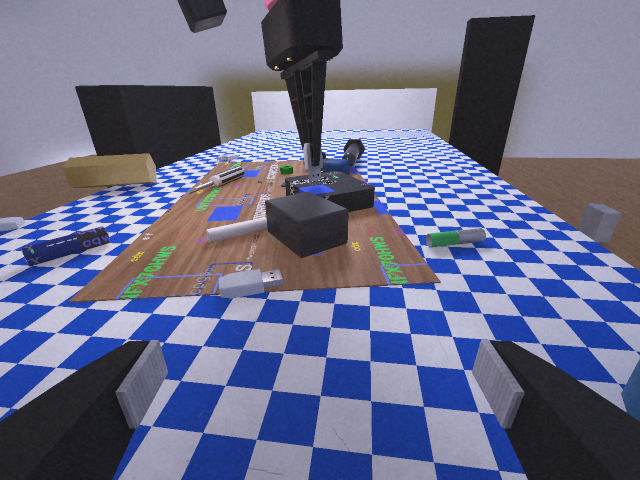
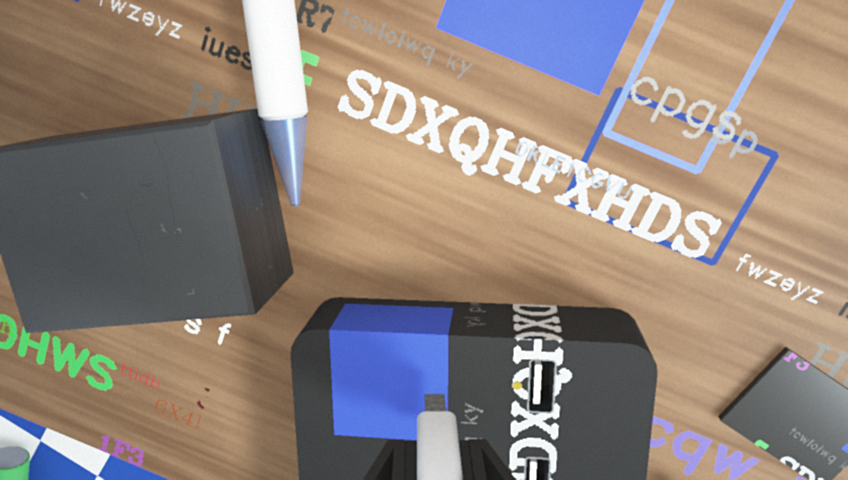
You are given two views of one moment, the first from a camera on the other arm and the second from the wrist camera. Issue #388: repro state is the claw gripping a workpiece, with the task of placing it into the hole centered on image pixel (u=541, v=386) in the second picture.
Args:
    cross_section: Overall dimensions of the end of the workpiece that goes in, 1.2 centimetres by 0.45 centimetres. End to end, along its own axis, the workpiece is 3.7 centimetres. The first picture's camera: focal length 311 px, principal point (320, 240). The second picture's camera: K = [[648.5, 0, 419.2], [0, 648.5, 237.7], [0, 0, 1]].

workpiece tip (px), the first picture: (315, 180)
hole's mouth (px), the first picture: (301, 181)
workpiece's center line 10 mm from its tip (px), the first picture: (314, 170)
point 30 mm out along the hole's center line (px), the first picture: (299, 152)
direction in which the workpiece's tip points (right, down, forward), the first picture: [0.09, 0.94, 0.33]
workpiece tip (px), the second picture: (434, 417)
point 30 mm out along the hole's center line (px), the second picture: (551, 469)
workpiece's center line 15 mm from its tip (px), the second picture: (436, 457)
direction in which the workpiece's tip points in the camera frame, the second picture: [0.00, -0.26, 0.96]
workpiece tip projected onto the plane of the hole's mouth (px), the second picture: (437, 404)
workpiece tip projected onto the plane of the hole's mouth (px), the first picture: (315, 186)

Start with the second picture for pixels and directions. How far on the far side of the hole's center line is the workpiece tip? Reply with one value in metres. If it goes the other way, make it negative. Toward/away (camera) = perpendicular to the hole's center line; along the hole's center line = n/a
0.0063

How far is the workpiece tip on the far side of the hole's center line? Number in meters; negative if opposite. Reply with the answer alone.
0.0063

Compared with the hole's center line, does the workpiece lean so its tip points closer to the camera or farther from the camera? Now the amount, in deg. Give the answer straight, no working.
1° farther

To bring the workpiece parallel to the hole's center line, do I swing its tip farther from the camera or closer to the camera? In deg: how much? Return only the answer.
1° closer

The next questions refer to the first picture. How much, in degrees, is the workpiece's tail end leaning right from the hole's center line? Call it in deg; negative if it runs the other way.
-4
